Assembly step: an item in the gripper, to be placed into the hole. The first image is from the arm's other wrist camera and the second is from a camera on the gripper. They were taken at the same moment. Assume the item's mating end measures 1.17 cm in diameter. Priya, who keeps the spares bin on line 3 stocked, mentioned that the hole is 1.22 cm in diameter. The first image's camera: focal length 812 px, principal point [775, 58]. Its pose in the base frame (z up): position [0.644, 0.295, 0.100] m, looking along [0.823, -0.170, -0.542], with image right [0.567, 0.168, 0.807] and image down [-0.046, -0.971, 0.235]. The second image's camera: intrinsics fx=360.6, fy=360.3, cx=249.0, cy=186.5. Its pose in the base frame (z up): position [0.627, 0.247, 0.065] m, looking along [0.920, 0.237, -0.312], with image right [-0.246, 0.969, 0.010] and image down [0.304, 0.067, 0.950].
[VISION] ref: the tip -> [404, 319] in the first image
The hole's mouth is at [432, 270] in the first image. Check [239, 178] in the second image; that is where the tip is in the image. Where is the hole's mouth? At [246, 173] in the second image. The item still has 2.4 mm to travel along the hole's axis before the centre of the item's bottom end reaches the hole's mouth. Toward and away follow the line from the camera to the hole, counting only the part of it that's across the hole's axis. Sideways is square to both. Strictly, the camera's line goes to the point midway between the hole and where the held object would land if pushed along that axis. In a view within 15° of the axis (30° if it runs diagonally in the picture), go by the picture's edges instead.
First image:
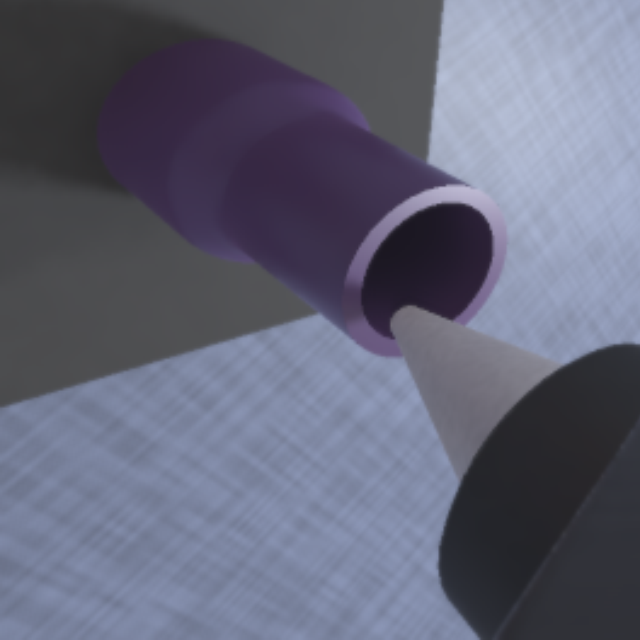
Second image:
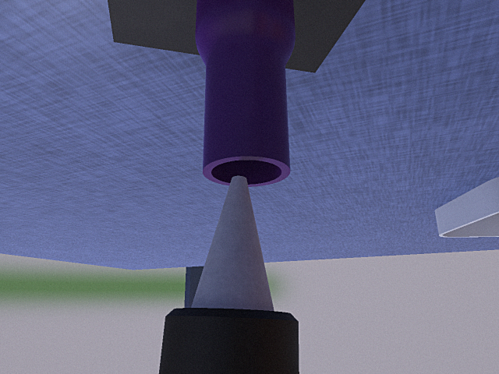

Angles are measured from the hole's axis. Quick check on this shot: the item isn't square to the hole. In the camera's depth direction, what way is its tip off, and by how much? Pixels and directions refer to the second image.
Away from the camera, 3°

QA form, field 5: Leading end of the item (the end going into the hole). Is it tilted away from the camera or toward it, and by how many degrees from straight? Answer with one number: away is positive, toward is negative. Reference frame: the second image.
3°

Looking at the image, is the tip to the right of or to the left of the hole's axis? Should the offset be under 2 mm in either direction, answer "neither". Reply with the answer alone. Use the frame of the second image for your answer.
neither

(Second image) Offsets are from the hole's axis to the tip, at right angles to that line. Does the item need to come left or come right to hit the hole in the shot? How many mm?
Right, 1.2 mm

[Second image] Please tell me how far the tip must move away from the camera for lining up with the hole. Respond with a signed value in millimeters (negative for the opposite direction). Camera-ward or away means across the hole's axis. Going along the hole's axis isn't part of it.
4.1

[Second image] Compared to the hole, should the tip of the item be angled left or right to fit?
Left.

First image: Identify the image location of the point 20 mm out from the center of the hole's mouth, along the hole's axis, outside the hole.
[593, 376]

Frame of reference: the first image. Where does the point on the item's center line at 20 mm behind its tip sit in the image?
[559, 464]

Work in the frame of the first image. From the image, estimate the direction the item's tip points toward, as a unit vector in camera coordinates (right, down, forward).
[-0.77, -0.29, 0.57]

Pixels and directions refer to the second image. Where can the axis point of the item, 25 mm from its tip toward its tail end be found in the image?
[230, 349]

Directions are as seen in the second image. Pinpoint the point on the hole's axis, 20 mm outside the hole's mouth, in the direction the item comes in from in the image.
[247, 293]

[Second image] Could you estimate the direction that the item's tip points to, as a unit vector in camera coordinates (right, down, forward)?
[0.04, -0.93, 0.37]

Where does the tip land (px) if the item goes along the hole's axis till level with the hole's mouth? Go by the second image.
[239, 164]

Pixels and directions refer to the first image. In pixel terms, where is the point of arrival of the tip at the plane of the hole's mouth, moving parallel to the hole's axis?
[387, 307]

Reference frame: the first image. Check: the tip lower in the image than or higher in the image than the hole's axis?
Lower

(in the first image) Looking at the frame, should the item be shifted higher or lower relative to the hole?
Higher

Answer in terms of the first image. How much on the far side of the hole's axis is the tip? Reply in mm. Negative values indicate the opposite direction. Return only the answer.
-1.2

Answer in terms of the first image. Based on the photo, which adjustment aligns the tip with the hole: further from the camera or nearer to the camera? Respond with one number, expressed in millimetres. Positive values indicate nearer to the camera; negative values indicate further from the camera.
-1.2
